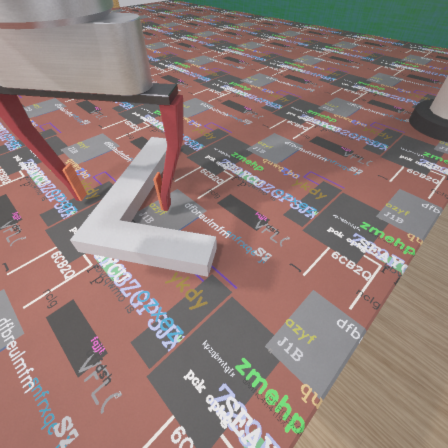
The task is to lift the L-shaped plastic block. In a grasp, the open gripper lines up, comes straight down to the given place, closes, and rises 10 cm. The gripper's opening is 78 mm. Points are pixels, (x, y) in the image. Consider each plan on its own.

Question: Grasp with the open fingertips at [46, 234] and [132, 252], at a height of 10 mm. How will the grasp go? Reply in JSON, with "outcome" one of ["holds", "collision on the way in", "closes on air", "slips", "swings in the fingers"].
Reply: {"outcome": "collision on the way in"}

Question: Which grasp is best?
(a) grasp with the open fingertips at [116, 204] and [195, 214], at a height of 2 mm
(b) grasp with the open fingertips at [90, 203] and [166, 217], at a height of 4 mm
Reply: (b)

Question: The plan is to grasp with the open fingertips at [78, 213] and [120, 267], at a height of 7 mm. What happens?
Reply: It slips out as the fingers close.

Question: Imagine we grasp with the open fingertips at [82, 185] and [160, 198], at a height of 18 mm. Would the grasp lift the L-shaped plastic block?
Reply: No.

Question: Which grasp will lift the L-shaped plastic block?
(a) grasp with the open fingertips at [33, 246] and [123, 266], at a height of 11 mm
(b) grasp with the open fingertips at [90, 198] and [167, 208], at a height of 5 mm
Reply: (b)
